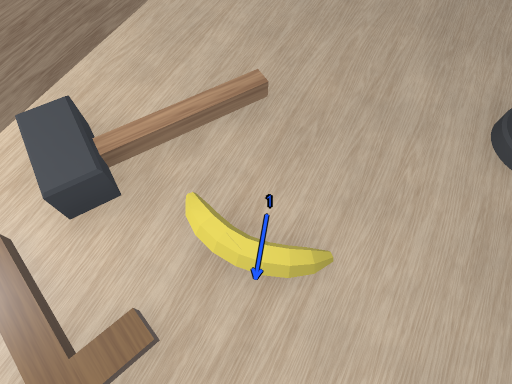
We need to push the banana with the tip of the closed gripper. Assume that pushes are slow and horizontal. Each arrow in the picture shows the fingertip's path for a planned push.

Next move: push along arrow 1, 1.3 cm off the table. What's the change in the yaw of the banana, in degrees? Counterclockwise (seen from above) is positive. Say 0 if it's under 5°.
-30
